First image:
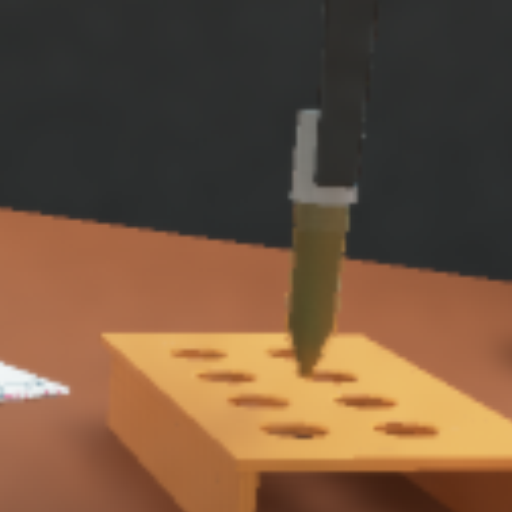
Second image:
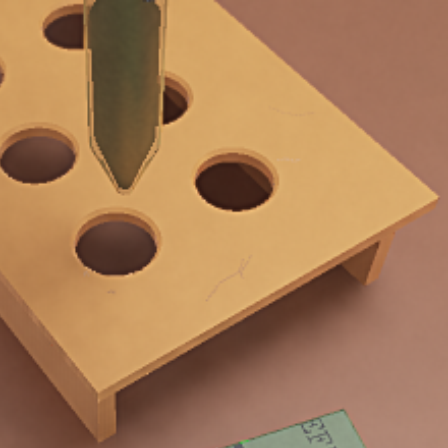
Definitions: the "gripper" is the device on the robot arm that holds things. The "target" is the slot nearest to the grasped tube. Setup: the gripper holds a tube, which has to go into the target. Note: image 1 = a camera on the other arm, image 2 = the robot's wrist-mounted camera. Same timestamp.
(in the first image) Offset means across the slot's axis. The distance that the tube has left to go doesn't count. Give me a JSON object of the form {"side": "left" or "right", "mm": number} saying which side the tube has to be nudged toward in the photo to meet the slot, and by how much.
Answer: {"side": "left", "mm": 1.2}
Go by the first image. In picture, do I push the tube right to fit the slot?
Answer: No
